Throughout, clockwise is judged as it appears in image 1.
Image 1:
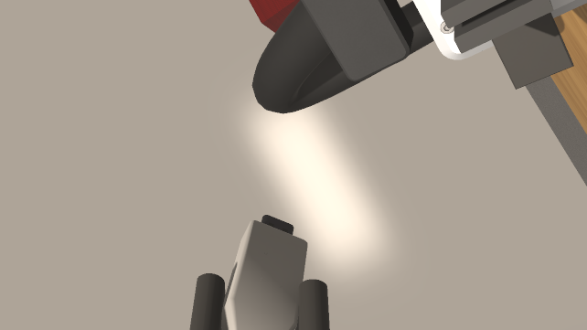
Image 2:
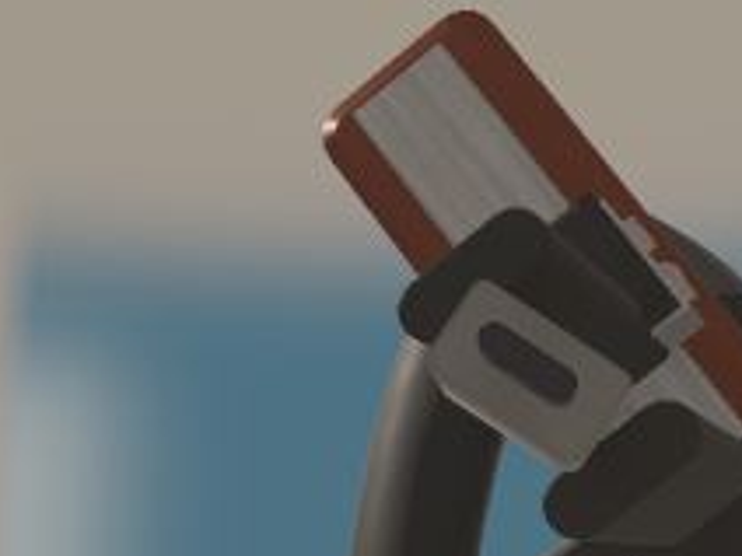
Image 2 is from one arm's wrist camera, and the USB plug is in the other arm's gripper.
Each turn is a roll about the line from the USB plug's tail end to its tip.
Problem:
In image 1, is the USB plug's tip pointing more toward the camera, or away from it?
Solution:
Away
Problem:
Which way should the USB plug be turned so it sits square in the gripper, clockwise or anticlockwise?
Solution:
Anticlockwise
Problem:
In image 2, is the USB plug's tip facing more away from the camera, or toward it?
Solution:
Toward
